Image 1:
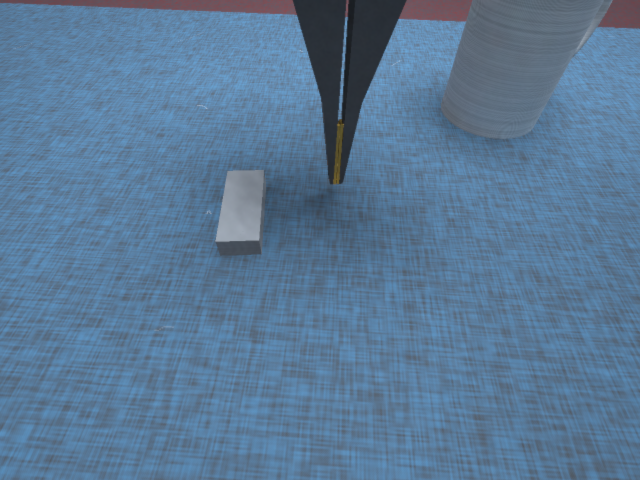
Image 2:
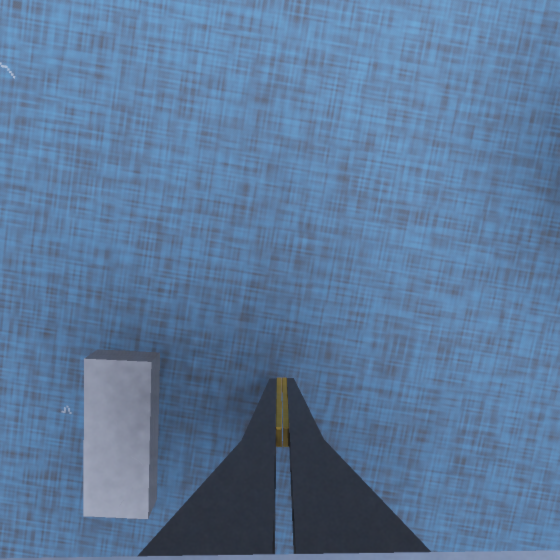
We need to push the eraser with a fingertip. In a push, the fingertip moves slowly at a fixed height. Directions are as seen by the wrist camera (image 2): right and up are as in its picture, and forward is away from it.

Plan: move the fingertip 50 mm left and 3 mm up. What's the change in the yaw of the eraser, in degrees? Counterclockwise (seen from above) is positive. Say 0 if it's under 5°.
19
